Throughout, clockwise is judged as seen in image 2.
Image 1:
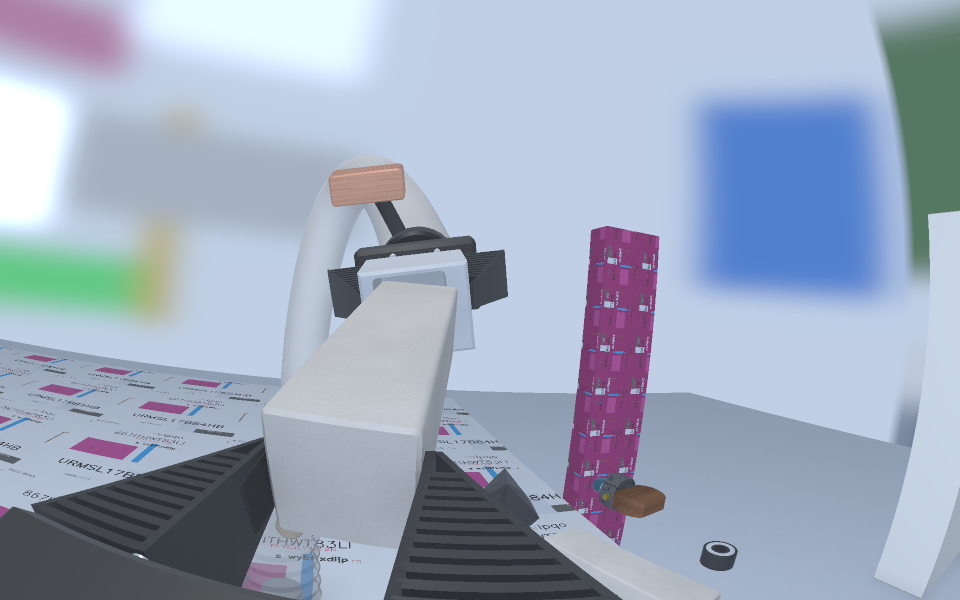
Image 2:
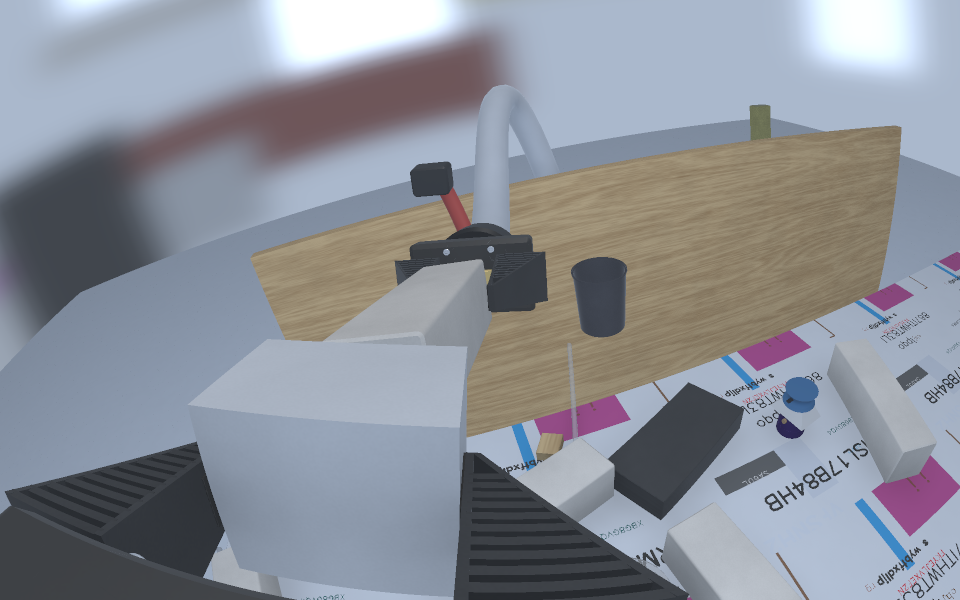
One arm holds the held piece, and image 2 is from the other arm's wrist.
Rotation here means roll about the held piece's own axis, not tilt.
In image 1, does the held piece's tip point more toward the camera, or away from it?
Away

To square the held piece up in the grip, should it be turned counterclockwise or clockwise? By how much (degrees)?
Clockwise, 4°
